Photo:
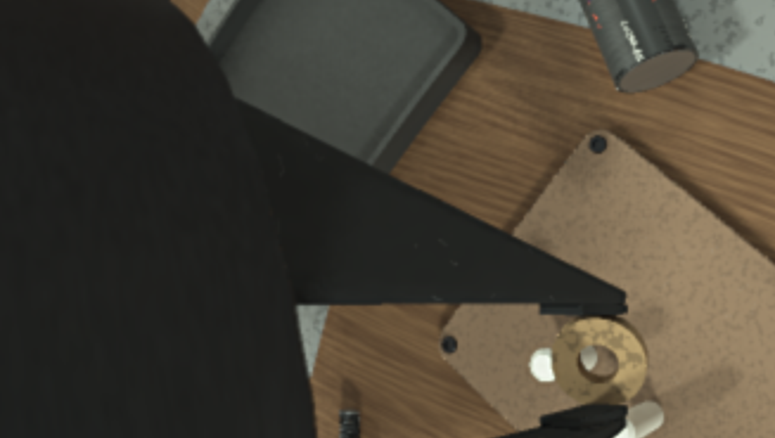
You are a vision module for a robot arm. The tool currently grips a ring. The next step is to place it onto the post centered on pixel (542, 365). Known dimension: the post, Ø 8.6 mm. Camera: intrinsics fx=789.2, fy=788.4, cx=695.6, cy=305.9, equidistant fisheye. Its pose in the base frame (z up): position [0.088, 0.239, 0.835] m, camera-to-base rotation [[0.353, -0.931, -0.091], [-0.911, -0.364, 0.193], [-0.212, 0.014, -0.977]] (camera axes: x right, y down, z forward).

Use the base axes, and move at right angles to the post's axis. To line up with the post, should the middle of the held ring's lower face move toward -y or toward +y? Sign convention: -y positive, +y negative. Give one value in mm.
-21.1
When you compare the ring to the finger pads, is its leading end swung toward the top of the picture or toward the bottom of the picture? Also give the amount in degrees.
Unclear from this view: probably between 23° up and 6° down. I'd look again from closer, or from another side.
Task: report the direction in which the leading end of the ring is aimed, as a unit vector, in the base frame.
[0.25, 0.25, -0.93]
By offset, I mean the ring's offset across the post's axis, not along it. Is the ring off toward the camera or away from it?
toward
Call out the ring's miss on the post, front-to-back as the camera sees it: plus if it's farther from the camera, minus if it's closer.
-24.9 mm
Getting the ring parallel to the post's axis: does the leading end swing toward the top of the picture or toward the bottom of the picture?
Down
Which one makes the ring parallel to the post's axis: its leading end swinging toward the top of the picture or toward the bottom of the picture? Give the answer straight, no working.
Down
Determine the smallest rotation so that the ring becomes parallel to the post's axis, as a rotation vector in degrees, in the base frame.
[-15, 15, 0]
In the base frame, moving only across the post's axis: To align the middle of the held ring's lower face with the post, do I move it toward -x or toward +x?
-x
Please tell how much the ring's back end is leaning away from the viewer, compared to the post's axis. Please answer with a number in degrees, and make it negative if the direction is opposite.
-4
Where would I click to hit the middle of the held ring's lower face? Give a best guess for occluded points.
(601, 356)
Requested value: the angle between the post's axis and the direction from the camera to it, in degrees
24°
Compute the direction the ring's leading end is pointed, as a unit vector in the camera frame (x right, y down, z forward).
[0.06, -0.34, 0.94]
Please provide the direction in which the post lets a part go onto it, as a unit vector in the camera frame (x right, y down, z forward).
[0.21, -0.01, 0.98]
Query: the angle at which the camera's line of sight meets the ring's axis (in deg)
26°
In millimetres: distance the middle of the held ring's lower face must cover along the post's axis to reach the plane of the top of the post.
23.8 mm
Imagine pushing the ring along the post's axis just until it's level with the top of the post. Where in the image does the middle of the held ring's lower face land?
(632, 349)
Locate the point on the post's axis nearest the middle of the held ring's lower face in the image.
(502, 374)
